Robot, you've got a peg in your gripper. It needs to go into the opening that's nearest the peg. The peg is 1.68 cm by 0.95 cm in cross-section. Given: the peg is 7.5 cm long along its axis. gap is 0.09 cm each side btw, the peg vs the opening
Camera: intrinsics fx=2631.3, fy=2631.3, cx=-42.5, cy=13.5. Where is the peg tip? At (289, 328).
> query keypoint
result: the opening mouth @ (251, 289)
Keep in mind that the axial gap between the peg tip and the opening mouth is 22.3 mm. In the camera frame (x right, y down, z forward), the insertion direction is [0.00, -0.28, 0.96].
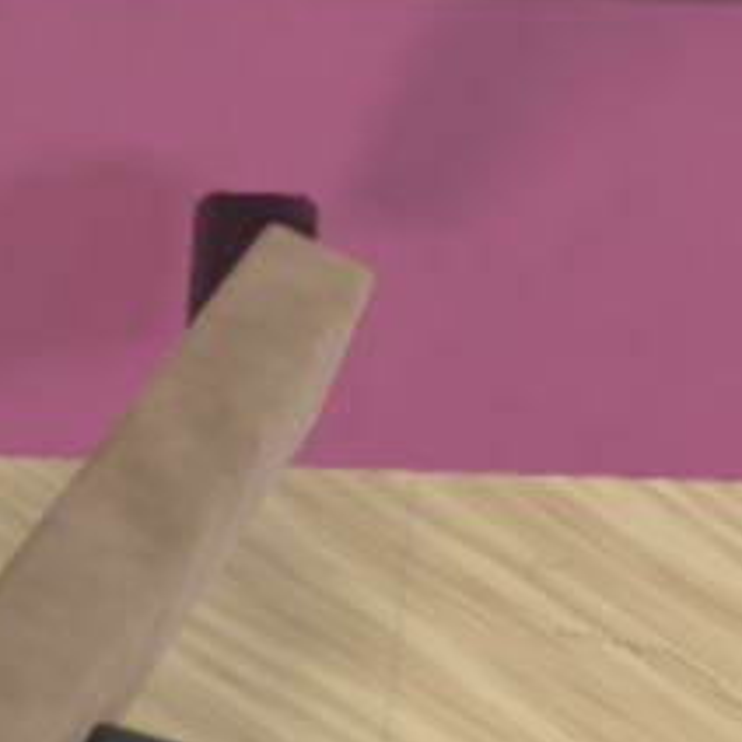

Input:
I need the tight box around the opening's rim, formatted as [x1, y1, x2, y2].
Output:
[182, 190, 321, 386]
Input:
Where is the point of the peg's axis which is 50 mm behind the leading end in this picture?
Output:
(45, 673)
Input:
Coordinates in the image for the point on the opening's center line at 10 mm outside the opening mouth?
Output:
(263, 333)
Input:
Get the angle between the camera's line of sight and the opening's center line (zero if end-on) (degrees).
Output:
23°
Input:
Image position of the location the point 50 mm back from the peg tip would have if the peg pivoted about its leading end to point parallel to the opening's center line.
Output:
(384, 642)
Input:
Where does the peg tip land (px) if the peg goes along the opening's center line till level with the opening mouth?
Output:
(259, 229)
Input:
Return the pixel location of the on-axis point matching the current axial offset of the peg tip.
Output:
(280, 393)
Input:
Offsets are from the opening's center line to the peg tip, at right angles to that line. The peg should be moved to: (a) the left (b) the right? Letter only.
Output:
a
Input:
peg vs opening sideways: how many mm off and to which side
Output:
2.2 mm, right
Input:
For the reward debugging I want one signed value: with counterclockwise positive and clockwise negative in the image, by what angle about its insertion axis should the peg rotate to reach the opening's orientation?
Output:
16°
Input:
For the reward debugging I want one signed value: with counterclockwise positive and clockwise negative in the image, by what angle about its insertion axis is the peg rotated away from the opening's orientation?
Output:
-16°
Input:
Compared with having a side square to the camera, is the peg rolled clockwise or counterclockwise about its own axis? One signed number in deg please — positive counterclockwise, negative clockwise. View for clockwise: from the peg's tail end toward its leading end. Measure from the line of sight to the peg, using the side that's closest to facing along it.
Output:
11
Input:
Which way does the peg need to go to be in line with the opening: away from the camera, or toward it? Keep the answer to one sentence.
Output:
It needs to go away from the camera.
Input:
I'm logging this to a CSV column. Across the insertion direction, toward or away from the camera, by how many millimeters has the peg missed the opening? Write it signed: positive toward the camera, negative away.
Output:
5.4
